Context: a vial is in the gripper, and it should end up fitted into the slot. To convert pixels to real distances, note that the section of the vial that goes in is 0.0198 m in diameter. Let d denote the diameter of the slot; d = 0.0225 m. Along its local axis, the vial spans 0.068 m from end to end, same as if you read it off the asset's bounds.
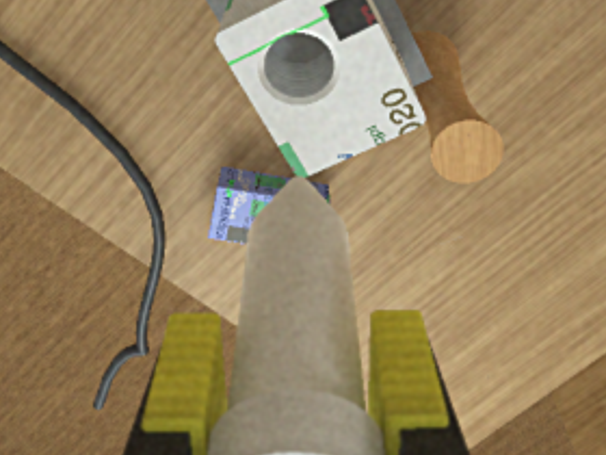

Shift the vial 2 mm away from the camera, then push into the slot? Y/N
No. That move goes the wrong way. Move the vial 2 mm towards the camera. Then guide it straight in.
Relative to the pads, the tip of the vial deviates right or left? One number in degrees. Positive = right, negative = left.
0
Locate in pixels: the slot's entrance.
(299, 68)
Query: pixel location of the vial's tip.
(298, 185)
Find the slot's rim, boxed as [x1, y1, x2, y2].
[263, 34, 334, 100]
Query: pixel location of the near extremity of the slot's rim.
(298, 34)
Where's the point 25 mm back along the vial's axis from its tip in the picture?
(298, 265)
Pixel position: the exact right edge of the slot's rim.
(334, 68)
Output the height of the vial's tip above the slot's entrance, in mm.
61
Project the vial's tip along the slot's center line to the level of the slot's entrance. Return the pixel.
(298, 74)
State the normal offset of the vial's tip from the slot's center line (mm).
2
